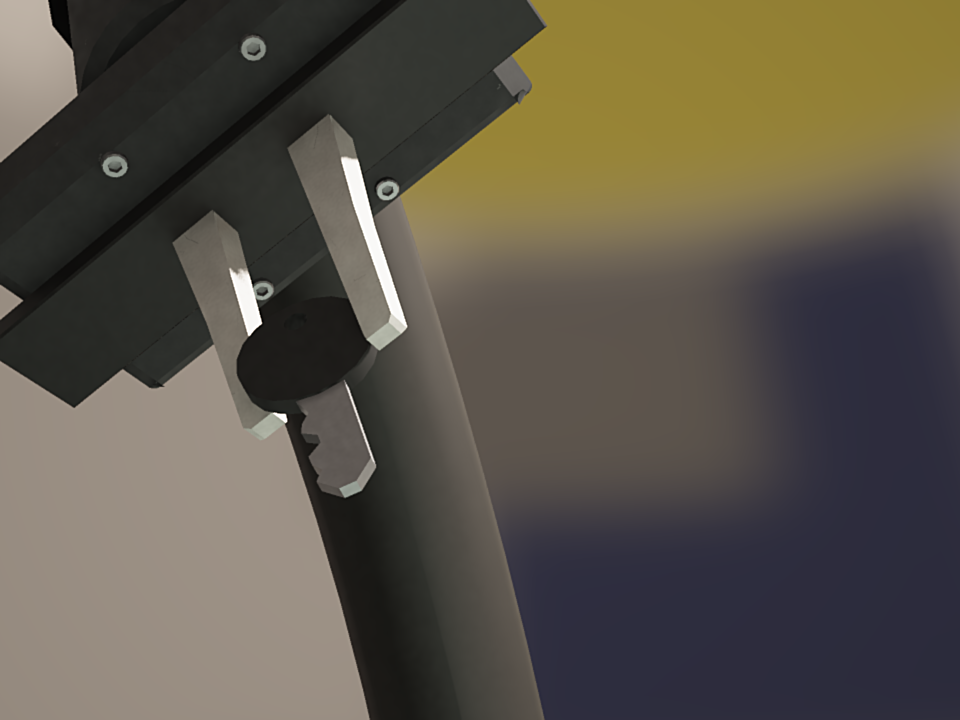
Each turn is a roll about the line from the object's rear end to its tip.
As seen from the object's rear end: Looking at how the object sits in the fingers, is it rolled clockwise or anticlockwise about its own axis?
anticlockwise
